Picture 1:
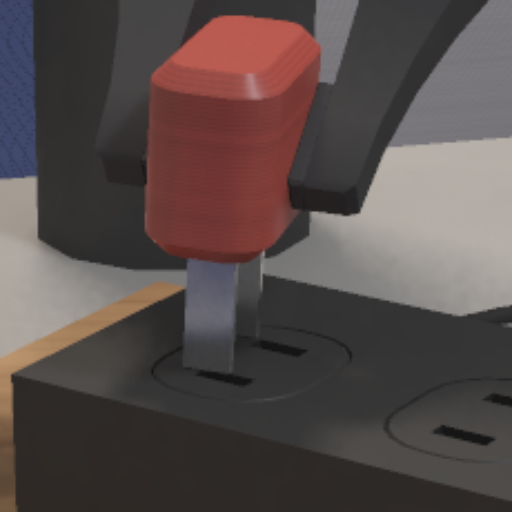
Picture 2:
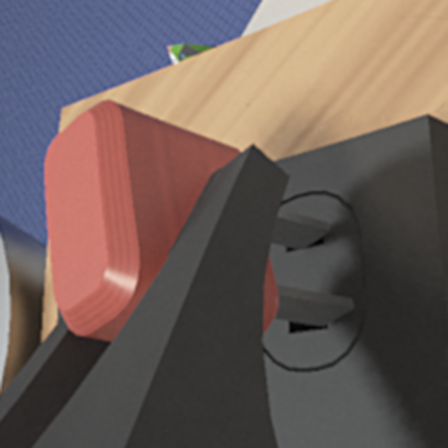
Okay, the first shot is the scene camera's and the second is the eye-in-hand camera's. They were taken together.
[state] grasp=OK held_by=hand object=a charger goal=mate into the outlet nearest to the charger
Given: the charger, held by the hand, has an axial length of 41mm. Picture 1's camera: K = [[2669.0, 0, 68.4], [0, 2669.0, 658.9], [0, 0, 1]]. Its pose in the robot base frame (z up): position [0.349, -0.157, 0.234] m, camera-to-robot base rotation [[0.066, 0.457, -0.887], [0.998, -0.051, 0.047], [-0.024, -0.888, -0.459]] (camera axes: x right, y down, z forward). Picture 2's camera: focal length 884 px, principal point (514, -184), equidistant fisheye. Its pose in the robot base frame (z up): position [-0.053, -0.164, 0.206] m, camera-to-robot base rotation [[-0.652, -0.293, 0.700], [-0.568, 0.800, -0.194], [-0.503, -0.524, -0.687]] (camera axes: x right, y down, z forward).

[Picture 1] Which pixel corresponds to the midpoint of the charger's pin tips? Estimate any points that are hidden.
(221, 352)

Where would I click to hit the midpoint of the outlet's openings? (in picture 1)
(252, 362)

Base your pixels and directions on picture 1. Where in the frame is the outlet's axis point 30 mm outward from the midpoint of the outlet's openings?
(253, 137)

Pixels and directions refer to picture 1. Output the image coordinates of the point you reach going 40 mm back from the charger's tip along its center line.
(238, 53)

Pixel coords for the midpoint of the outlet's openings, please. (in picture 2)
(305, 280)

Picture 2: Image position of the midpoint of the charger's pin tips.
(327, 274)

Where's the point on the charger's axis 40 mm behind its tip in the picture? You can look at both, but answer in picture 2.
(81, 210)

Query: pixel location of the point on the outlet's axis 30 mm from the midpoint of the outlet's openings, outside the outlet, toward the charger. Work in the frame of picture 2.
(140, 238)

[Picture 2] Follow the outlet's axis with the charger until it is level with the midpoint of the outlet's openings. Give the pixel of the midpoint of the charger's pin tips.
(329, 274)

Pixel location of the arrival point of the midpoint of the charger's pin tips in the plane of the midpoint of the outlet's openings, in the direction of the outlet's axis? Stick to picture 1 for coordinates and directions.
(221, 356)

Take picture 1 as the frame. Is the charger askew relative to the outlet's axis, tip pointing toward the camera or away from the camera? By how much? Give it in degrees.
Away, 2°

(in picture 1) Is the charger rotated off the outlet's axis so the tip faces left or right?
Left

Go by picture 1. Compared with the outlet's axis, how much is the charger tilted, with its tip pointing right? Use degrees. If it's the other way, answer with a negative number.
-3

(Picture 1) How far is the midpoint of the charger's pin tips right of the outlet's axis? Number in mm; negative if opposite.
-4.0

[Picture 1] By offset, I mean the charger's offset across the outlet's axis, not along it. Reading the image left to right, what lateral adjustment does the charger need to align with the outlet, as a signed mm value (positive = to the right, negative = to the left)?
+4.0 mm

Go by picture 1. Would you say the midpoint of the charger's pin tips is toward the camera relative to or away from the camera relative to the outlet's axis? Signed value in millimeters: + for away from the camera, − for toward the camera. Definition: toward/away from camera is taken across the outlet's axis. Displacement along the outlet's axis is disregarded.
2.4

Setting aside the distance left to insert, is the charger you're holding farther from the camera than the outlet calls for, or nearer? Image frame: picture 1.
Farther

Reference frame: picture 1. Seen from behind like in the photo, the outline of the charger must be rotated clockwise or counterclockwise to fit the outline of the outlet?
clockwise

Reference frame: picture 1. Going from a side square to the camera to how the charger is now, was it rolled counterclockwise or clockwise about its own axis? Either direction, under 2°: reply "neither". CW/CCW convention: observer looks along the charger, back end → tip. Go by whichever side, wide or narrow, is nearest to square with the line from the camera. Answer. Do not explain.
Clockwise

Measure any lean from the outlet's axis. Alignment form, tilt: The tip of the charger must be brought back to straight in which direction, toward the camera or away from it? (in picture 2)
The tip must be brought back 4° away from the camera.

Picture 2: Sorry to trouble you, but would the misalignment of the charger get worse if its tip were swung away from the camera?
No
